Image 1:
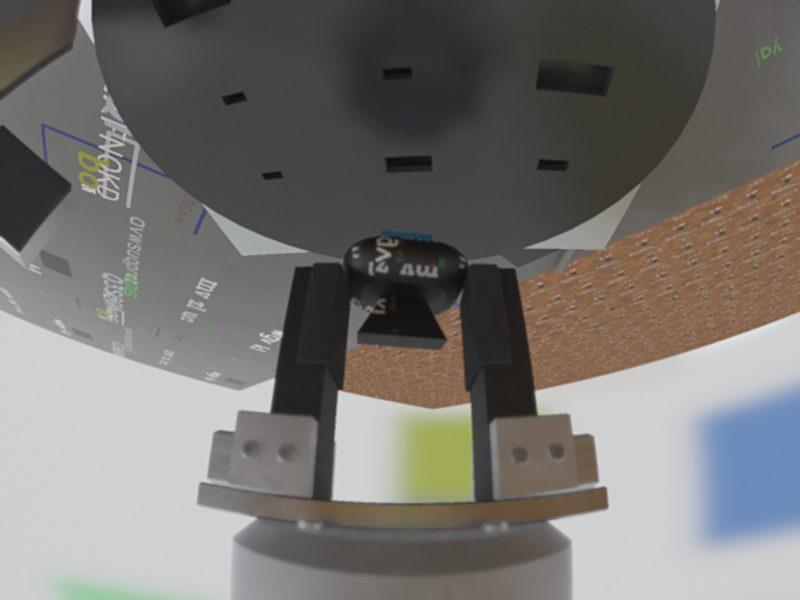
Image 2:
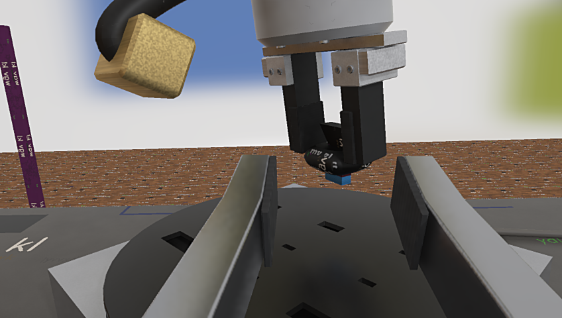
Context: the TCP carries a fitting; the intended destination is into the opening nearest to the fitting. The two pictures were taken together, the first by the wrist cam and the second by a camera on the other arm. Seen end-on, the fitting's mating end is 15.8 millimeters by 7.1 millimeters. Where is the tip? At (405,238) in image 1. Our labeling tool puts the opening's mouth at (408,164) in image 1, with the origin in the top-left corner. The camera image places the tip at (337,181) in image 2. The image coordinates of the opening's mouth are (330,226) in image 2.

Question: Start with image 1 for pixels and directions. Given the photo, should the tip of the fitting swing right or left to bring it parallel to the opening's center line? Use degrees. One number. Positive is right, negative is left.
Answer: 0
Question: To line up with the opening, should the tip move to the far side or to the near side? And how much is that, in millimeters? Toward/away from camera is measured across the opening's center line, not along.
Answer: 6.1 mm to the near side
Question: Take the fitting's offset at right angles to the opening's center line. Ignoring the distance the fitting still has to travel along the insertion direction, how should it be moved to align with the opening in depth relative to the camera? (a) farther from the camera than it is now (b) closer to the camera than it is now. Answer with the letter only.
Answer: b
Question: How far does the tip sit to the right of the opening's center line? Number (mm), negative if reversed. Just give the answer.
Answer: +0.2
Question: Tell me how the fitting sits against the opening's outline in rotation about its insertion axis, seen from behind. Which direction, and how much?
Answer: Clockwise, 12 degrees
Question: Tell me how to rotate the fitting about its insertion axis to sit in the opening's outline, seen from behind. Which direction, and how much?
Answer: Counterclockwise, 12 degrees
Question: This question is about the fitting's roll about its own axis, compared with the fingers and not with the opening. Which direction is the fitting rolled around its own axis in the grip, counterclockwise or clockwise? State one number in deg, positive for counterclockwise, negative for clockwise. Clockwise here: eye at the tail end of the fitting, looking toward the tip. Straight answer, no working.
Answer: -6
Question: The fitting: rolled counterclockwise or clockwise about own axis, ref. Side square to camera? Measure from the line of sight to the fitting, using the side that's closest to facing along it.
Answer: Clockwise
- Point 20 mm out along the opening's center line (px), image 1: (406,207)
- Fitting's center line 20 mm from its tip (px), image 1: (403,294)
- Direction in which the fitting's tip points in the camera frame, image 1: [0.05, -0.90, 0.43]
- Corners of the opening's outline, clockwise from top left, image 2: (316,224), (324,220), (345,228), (337,232)
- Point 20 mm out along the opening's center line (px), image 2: (330,195)
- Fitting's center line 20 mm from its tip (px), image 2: (338,149)
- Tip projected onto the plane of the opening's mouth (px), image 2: (337,223)
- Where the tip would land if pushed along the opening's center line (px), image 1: (408,176)
